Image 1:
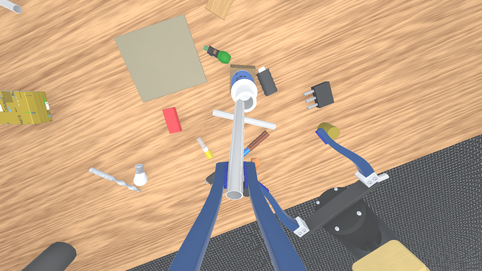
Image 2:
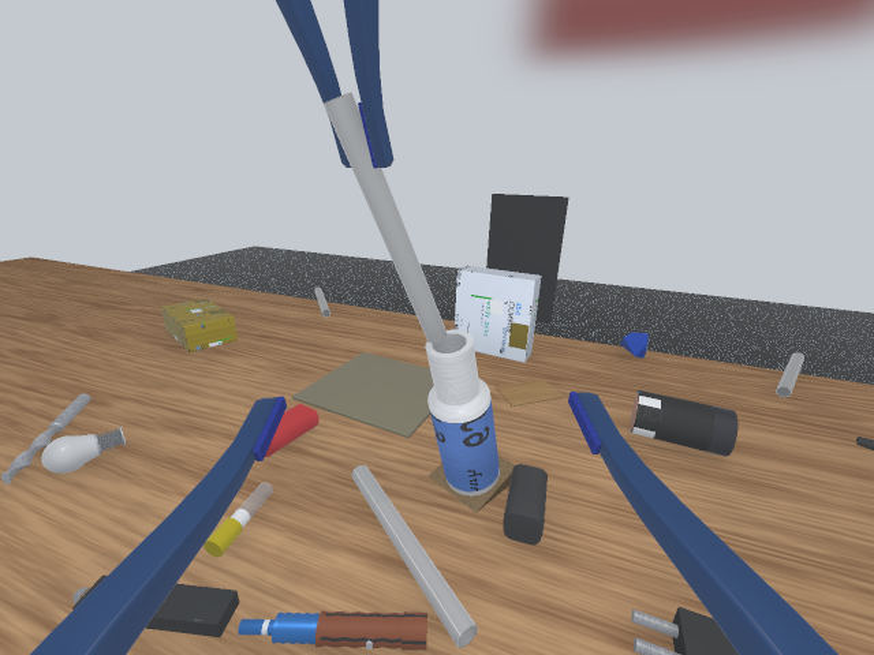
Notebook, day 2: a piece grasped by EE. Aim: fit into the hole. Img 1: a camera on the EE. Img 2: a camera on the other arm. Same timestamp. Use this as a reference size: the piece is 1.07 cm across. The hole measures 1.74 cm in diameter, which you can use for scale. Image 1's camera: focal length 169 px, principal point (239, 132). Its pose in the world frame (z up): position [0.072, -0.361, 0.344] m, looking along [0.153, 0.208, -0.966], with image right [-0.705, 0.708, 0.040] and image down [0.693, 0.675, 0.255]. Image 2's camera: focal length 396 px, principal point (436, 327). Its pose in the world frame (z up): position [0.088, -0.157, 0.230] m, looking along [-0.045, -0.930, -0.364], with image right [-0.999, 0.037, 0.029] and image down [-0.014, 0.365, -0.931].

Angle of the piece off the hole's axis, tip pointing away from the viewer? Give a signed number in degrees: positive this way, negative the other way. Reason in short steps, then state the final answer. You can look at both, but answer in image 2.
If it were straight, the piece would be seen about 57° from end-on
It's seen about 54° from end-on
Its rear end leans 57 - 54 = 3° toward the viewer, so its tip points away from the viewer
Answer: 3

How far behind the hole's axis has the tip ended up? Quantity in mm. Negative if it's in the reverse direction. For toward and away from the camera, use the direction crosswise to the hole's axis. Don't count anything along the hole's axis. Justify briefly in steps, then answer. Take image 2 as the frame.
Image 2: tip at (437, 336), hole at (449, 343)
Image 1: tip at (239, 103), hole at (245, 102)
Let g be the gap along the axis, d the offset away from image 2's camera, and s the offset to the right in image 2
s ≈ -5.3 mm
In image 2 it looks 4.6 mm out along the axis: 0.83 g + 0.56 d + 0.01 s = 4.6
In image 1 it looks 0.4 mm out along the axis: 0.35 g - 0.75 d - 0.56 s = 0.4
Solving: g = 2.5 mm, d = 4.6 mm
Answer: 4.6

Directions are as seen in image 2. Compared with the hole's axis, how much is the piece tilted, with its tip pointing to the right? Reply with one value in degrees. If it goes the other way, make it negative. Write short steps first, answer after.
Tip at (437, 336)
50 mm back along its center line: (401, 250)
If it were straight, that would be at (418, 242)
The difference has a component of 18.2 px to the left
At about 2.28 px/mm, that's 18.2 / 2.28 = 8.0 mm
Its rear end leans asin(8.0 / 50) = 9° that way, so its tip points to the right
Answer: 9
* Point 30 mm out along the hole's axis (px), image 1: (247, 113)
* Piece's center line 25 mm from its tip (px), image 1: (239, 116)
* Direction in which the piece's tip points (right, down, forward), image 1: [0.03, -0.64, 0.77]
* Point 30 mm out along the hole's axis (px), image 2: (439, 290)
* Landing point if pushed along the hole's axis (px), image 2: (437, 340)
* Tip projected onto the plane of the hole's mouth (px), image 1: (239, 103)

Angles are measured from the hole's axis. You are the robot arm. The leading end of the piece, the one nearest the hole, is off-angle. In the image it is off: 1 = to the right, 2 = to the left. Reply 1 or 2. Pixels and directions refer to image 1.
1

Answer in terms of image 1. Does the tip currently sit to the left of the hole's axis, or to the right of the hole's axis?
Left

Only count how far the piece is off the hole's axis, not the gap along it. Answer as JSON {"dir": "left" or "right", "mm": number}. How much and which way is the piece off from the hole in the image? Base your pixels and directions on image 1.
{"dir": "left", "mm": 7.0}
